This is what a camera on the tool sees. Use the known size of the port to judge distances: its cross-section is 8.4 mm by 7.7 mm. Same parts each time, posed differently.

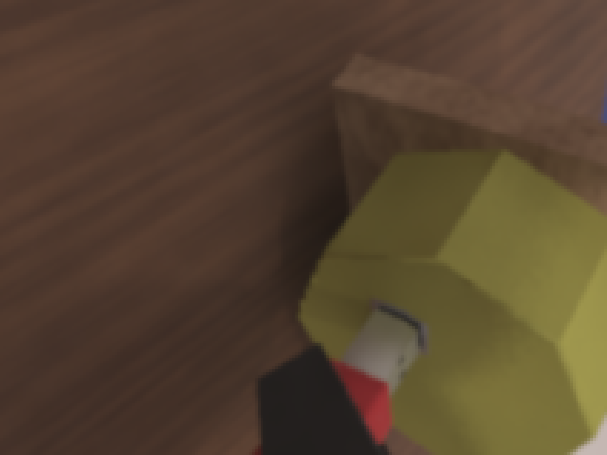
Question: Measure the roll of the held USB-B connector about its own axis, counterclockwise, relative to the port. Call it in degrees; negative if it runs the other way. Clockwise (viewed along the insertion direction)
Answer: 0.0
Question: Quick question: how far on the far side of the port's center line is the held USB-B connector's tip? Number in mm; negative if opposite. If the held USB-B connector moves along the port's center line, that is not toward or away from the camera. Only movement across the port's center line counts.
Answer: 0.0
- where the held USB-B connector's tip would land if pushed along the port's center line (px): [400, 329]
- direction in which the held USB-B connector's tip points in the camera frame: [0.62, -0.66, 0.43]

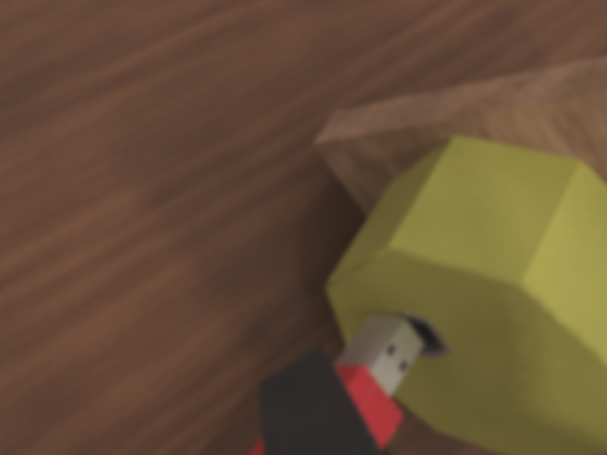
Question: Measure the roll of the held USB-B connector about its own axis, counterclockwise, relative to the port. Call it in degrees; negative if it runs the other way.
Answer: 4.7
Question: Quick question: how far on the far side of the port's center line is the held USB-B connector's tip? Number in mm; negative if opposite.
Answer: -2.2
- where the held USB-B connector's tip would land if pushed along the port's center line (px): [405, 320]
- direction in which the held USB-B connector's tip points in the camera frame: [0.62, -0.66, 0.42]

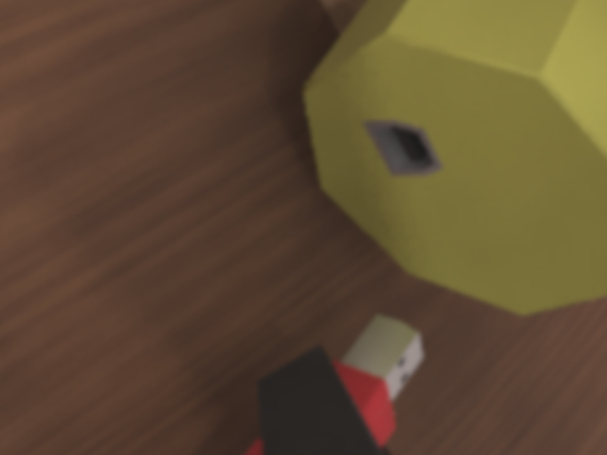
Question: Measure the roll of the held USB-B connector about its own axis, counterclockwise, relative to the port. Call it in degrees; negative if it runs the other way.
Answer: -13.4
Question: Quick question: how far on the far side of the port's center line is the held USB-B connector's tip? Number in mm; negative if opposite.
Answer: 25.4
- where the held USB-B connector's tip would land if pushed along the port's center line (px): [435, 279]
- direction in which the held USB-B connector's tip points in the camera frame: [0.65, -0.61, 0.46]

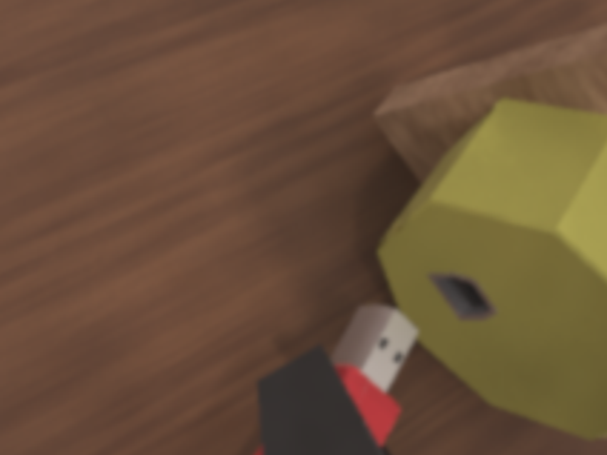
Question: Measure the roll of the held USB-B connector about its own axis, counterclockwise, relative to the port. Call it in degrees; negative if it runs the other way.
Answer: 1.0
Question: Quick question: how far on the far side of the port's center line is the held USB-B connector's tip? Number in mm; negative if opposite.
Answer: -1.8
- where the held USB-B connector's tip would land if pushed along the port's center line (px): [431, 265]
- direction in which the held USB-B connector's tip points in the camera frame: [0.55, -0.77, 0.33]

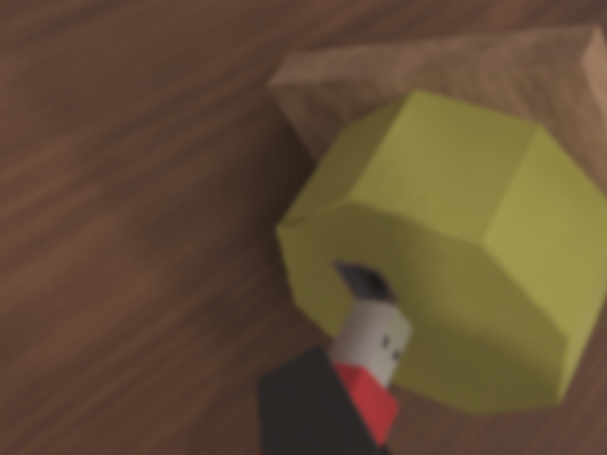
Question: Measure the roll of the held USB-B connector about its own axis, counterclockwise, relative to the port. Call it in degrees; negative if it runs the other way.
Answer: 1.3
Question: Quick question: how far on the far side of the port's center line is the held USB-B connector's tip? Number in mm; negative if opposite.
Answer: -4.9
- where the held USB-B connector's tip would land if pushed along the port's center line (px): [402, 286]
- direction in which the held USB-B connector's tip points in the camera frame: [0.50, -0.78, 0.38]
